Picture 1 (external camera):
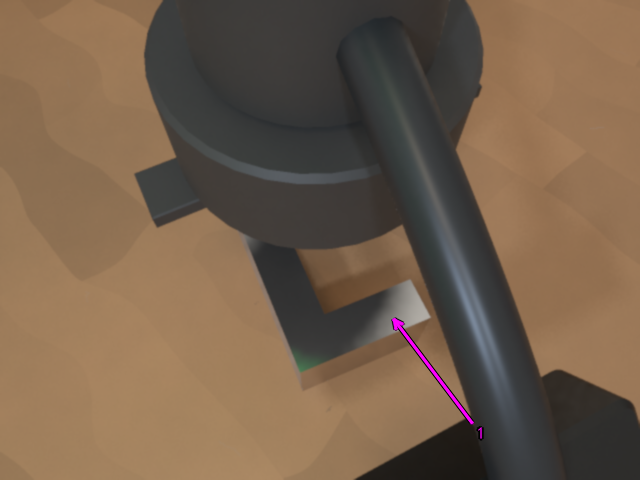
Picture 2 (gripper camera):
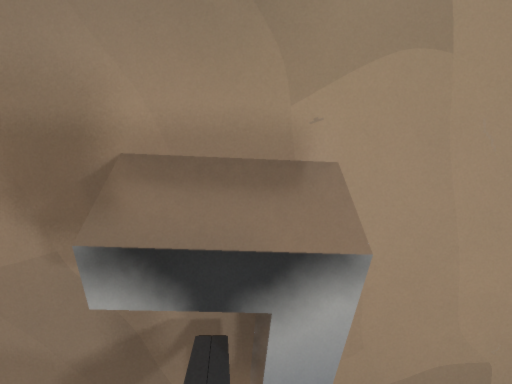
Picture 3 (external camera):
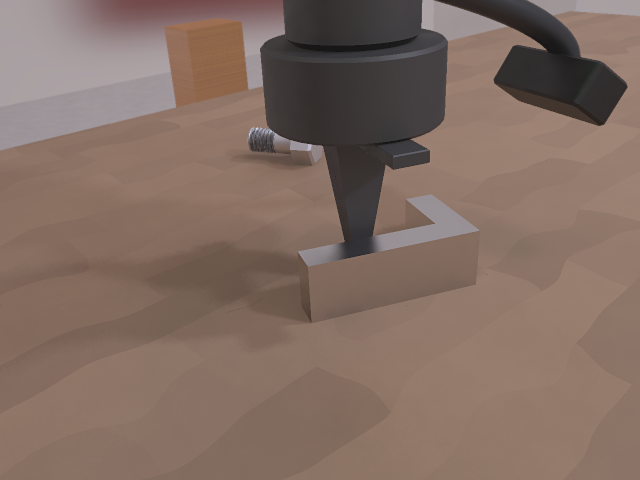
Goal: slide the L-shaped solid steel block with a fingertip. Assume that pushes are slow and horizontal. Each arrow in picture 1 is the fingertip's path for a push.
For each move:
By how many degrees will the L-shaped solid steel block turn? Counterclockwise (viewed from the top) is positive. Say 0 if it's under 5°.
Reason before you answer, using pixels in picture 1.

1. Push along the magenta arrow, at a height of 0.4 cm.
Center of mass: (303, 286)
Path: (472, 422) to (394, 319)
Looking along the push, its line passes 2.5 cm right of the center of mass.
Pushing on the right turns it counterclockwise.
Answer: 11
